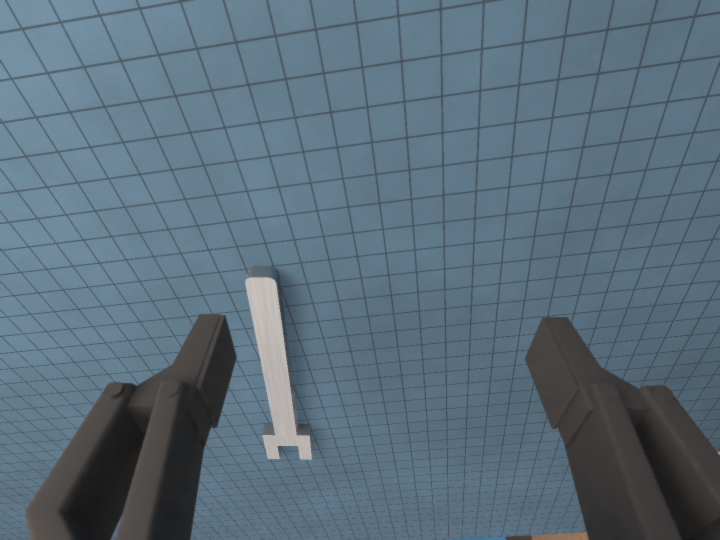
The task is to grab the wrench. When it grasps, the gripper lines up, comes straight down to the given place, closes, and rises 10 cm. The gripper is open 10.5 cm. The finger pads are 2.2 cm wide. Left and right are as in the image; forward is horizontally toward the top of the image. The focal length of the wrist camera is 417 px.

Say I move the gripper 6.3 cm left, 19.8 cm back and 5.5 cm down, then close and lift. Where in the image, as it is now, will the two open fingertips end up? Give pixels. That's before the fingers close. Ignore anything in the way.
(216, 457) and (356, 458)

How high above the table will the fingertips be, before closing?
0.4 cm

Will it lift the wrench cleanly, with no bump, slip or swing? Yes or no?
Yes
